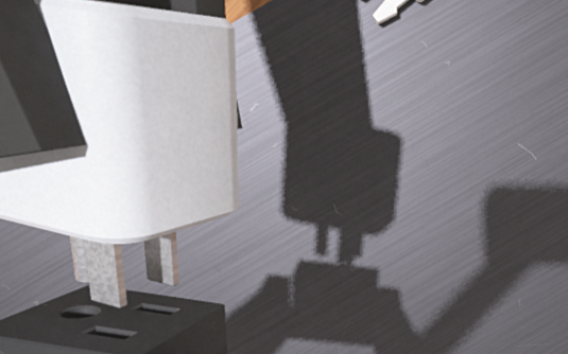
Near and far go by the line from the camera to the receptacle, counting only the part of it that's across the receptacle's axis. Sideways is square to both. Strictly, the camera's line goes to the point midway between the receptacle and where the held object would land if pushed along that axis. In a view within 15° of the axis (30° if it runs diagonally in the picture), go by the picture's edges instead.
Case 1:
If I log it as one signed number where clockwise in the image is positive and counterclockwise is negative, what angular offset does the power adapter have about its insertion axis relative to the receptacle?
9°
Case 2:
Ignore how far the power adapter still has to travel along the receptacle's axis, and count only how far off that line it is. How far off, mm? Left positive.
-2 mm
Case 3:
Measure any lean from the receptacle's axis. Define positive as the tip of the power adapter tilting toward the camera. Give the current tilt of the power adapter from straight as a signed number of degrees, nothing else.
-3
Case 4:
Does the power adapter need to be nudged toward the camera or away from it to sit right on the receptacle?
Toward it
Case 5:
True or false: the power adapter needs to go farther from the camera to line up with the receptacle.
False
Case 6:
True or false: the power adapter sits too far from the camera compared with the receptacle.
True
